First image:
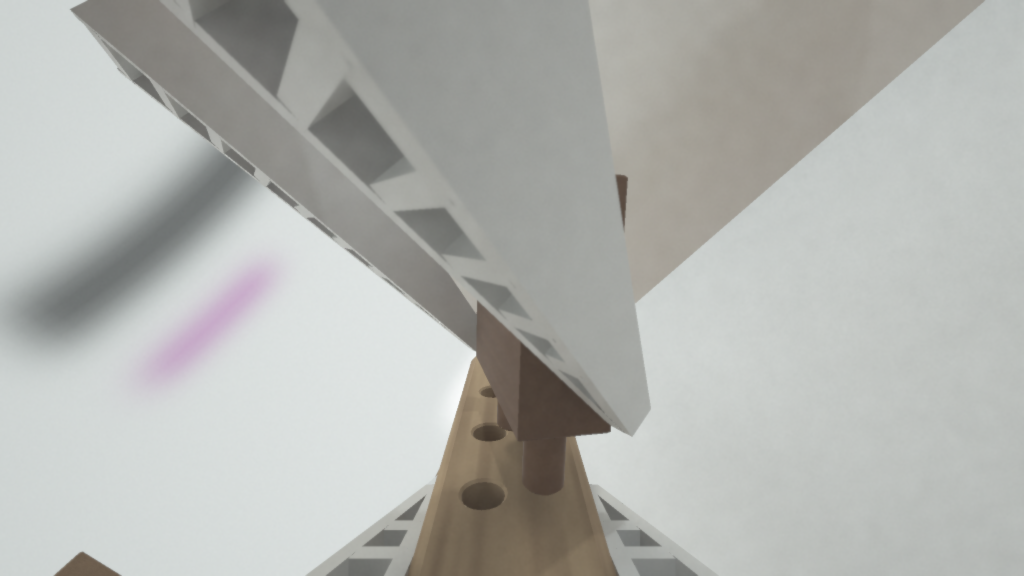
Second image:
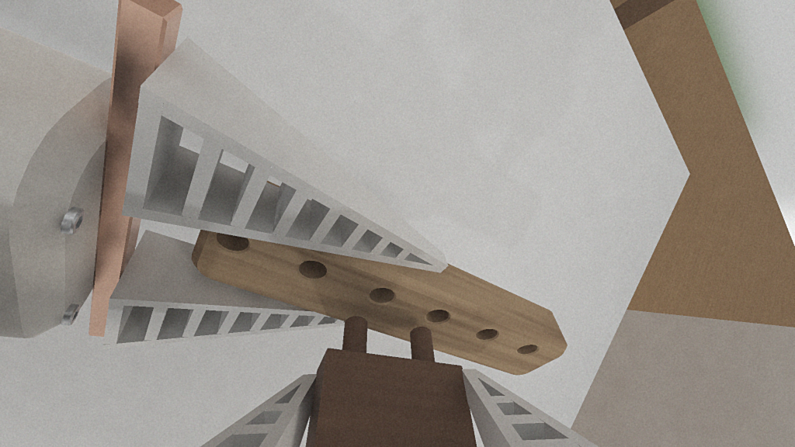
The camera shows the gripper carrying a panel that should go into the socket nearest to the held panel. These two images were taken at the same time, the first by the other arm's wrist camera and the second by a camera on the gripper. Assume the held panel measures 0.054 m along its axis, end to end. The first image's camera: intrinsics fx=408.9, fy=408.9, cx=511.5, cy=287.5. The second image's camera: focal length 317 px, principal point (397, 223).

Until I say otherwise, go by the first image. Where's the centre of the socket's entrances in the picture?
(486, 458)

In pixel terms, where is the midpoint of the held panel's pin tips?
(525, 450)

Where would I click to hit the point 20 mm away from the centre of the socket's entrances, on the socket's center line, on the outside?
(485, 370)

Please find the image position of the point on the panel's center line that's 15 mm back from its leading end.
(528, 381)

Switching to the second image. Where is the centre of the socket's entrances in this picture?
(410, 307)

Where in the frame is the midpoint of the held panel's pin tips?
(389, 326)

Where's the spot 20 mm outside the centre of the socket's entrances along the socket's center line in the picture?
(415, 365)

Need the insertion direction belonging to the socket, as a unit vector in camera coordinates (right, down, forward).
[-0.04, -0.65, 0.76]

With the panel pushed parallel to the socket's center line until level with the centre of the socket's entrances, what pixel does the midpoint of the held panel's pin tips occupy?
(389, 316)

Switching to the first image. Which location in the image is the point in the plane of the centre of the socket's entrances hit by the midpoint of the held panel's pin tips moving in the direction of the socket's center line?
(525, 467)

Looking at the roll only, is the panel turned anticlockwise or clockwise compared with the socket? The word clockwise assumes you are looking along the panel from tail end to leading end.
anticlockwise

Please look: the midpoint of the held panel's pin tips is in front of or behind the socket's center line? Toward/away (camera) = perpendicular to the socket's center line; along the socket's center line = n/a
in front

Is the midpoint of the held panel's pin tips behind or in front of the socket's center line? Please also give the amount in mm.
3.6 mm in front

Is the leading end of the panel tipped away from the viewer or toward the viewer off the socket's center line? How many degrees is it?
1° toward

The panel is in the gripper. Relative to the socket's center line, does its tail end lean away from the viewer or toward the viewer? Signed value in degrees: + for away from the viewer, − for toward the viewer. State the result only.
1

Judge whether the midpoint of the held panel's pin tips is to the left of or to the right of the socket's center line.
right

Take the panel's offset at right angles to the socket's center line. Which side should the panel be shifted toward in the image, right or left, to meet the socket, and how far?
Left, 8.3 mm

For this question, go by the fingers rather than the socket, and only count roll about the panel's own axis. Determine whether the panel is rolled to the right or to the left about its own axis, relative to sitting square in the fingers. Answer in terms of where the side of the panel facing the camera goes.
left

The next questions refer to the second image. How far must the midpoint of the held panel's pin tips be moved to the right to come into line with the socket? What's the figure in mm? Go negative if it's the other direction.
7.7
